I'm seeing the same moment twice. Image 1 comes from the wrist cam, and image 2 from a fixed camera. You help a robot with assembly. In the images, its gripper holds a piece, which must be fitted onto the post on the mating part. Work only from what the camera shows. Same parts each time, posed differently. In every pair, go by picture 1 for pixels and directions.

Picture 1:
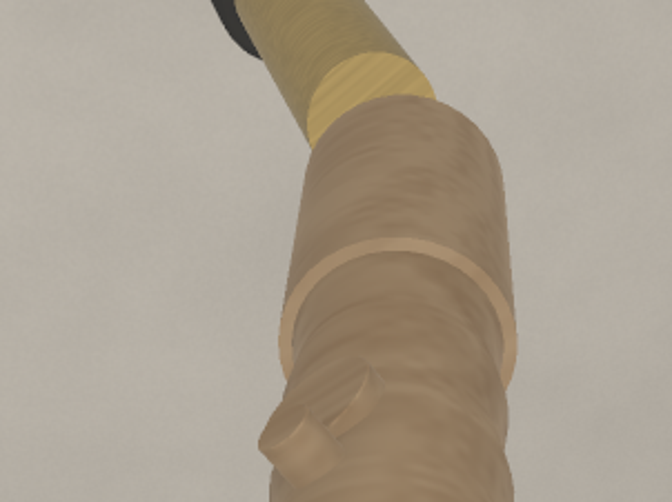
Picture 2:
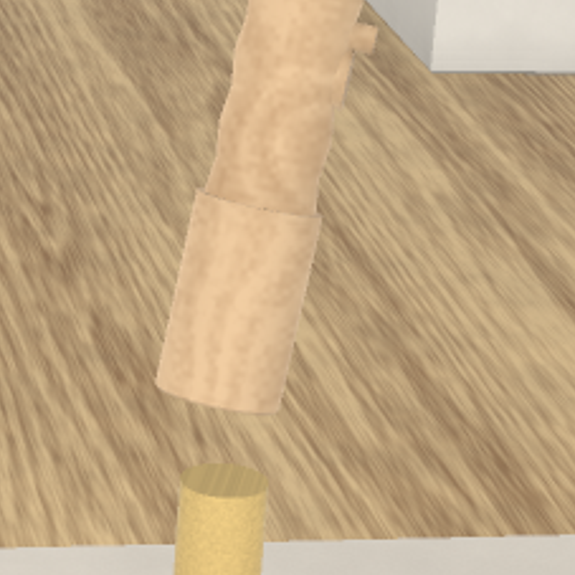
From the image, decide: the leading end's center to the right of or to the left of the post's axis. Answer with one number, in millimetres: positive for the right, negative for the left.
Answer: +0.1

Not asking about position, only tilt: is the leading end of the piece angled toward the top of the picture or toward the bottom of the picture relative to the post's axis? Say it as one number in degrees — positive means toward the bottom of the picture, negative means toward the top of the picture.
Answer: -2

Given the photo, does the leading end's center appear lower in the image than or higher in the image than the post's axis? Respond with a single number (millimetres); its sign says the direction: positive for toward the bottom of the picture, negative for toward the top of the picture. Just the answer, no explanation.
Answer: +2.0

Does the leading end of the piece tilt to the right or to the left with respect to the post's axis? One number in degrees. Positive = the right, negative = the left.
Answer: +15
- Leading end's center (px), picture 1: (404, 194)
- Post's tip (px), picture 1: (373, 122)
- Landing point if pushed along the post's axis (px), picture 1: (375, 148)

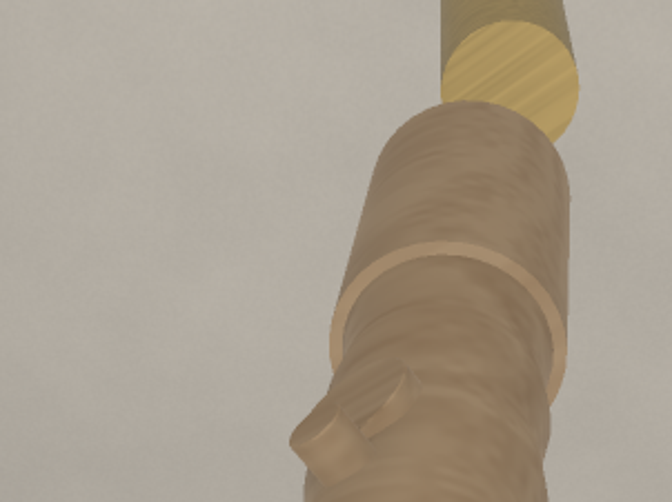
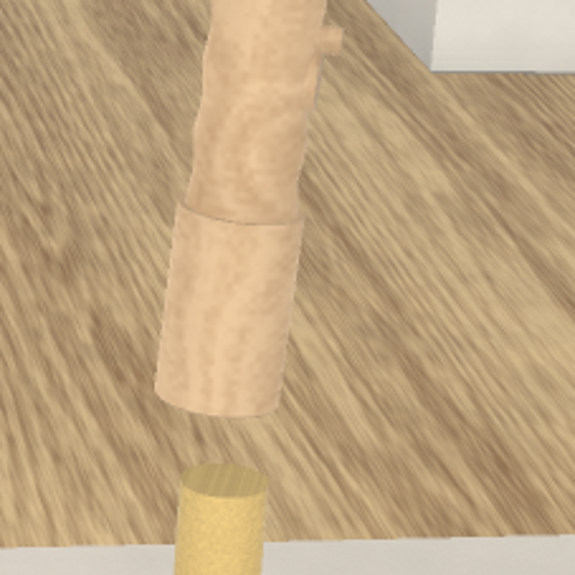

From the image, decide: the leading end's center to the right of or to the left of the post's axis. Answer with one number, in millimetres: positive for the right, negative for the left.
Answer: -3.4

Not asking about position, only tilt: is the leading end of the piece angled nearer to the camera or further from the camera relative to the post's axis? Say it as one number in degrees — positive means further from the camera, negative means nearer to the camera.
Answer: +1

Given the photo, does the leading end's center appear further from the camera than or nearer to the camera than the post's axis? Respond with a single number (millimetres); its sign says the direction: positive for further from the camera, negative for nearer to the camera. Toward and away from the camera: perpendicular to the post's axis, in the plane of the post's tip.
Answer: +4.4

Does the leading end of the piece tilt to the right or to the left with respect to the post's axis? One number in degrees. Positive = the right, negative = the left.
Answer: +4
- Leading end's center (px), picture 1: (469, 199)
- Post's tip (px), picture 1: (509, 92)
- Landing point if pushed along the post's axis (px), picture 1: (468, 156)

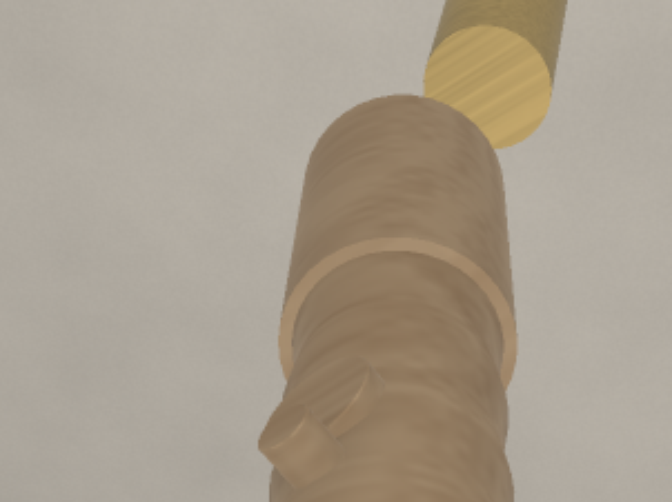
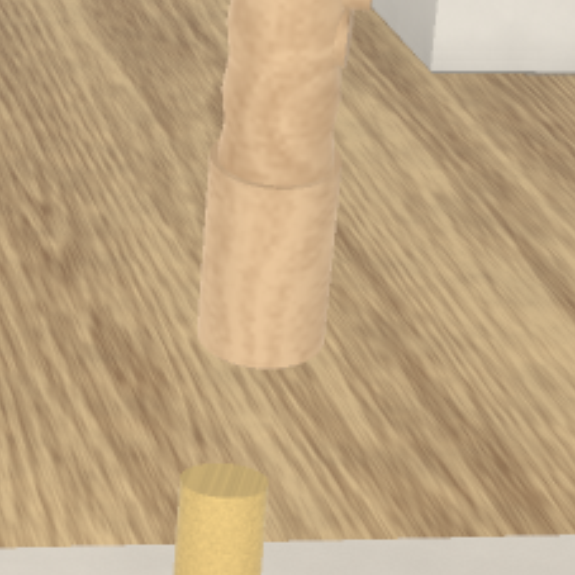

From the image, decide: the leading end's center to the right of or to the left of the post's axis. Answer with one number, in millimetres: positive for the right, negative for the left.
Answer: -4.0

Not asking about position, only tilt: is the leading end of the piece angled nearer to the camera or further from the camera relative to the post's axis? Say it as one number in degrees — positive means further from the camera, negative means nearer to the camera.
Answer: +9

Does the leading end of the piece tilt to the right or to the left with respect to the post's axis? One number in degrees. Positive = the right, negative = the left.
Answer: -6
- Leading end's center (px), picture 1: (404, 194)
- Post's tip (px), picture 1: (487, 89)
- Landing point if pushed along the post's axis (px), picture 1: (434, 84)

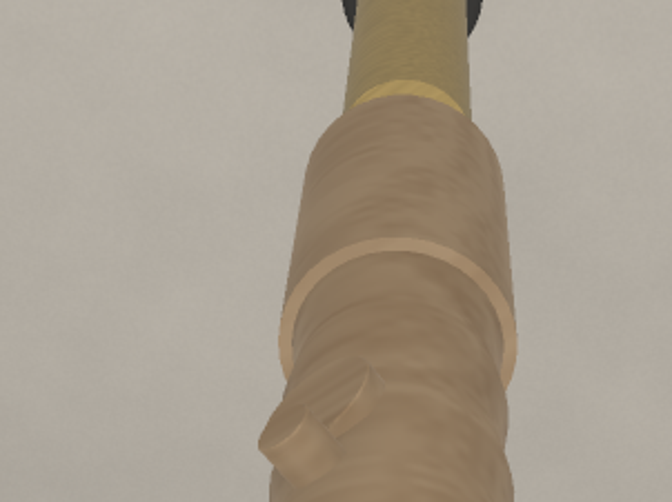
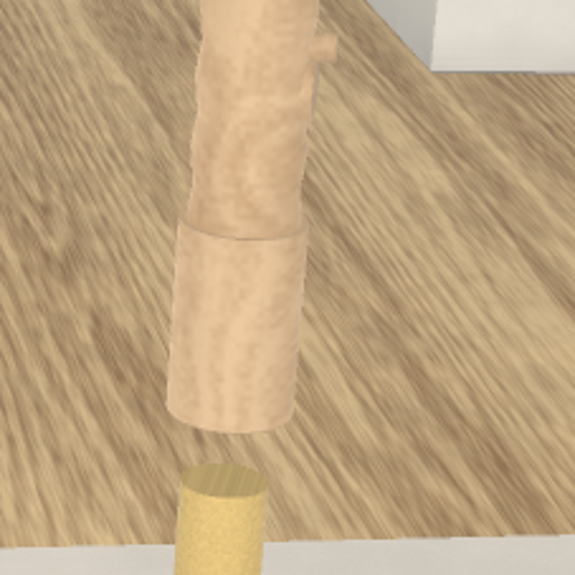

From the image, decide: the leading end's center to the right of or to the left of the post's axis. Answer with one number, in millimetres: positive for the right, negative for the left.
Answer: 0.0

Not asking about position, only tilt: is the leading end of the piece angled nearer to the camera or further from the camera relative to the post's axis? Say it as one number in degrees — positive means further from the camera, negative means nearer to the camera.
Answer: 0

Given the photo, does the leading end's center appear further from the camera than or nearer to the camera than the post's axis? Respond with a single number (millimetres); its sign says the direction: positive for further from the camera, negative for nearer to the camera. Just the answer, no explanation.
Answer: 0.0

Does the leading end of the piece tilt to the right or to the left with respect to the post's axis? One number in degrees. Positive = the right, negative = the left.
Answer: 0
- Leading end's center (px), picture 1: (404, 194)
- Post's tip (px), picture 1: (406, 147)
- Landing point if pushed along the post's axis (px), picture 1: (406, 147)

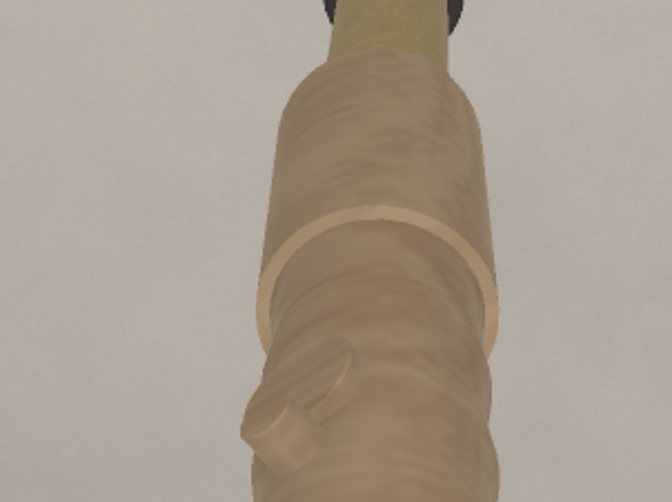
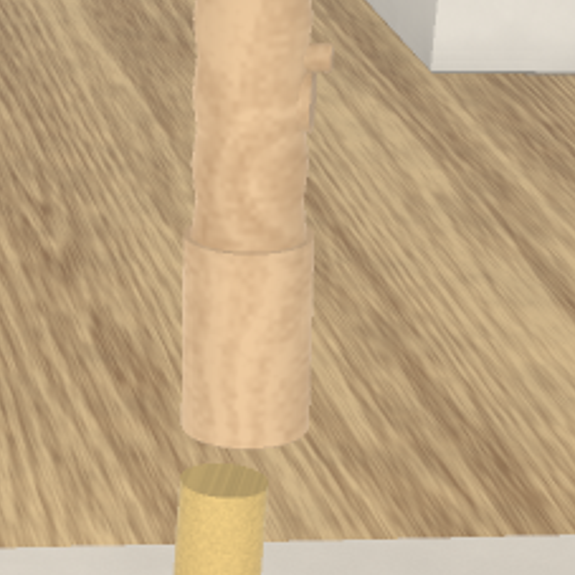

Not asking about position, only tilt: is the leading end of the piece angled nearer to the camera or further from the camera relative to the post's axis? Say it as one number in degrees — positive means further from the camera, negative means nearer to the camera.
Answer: -3

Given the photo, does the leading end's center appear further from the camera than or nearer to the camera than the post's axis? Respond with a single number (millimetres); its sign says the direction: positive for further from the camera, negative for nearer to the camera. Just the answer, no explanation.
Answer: -2.5

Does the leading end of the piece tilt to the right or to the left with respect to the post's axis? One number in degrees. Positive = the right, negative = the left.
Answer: -2
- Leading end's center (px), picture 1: (379, 149)
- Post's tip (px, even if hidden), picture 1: (382, 145)
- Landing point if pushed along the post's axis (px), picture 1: (382, 110)

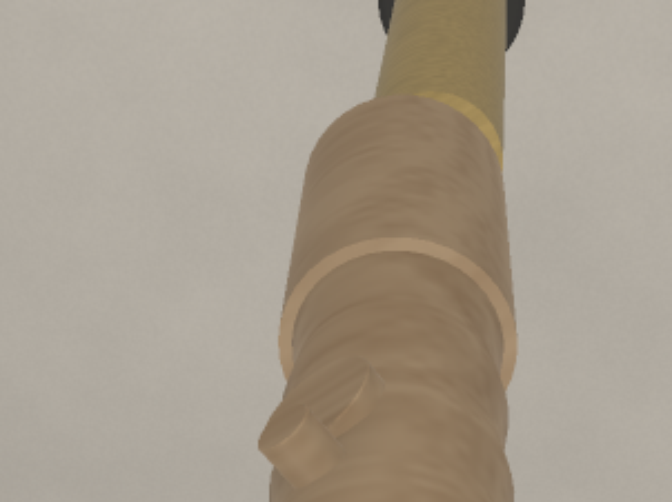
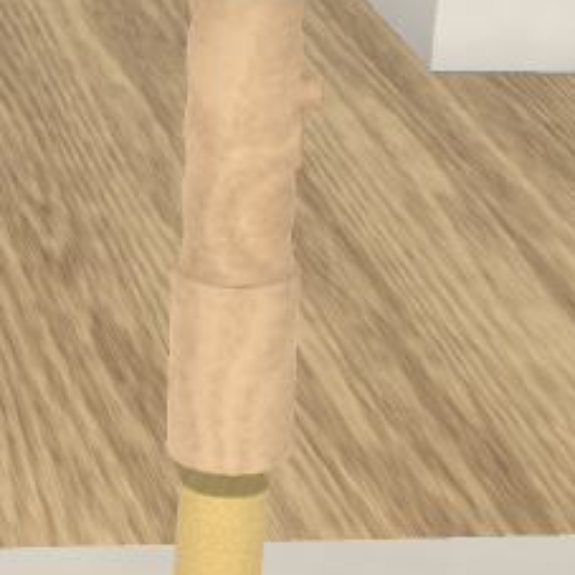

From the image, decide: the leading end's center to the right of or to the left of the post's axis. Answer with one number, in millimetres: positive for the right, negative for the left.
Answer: -1.7

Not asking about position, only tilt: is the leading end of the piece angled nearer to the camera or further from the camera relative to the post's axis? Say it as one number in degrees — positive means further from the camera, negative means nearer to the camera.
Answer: 0

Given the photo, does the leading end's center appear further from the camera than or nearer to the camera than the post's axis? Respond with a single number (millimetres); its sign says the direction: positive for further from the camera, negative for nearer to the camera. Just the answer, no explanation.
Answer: +1.4

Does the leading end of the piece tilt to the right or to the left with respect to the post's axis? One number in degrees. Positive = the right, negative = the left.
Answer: -3
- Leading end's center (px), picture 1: (404, 194)
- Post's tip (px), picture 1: (432, 162)
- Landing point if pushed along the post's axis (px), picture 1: (406, 178)
